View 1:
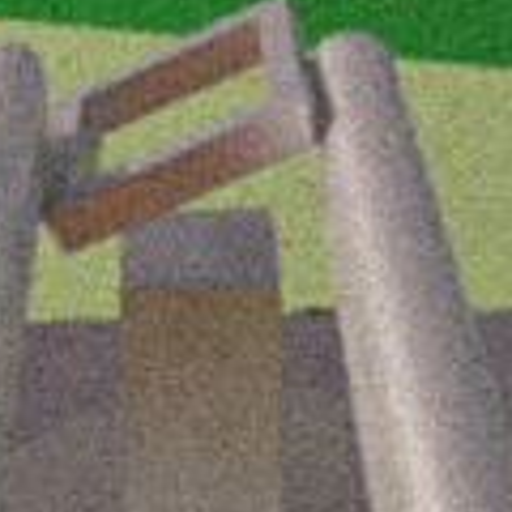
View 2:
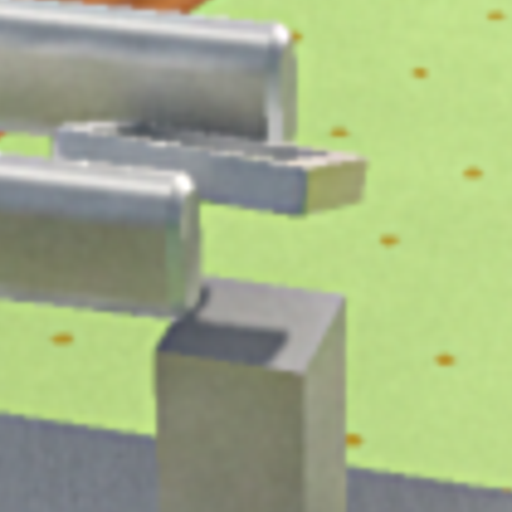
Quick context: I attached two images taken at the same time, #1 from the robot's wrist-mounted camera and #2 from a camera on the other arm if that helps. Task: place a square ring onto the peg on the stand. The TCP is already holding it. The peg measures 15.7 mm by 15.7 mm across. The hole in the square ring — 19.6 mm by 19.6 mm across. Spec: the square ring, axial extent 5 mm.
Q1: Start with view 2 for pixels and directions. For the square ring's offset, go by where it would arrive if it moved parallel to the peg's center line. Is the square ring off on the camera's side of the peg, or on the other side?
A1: the other side
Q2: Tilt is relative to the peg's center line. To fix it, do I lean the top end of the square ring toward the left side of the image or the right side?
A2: Left side
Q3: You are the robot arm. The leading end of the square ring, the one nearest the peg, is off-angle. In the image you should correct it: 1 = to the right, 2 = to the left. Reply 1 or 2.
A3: 1
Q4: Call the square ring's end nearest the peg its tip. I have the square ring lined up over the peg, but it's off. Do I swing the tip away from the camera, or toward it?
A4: Away from the camera.
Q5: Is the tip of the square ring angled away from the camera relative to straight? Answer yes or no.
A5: no
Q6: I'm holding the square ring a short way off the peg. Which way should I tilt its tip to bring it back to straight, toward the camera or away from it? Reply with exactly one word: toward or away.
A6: away
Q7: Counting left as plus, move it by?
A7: -3.8 mm
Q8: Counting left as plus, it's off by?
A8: 3.8 mm
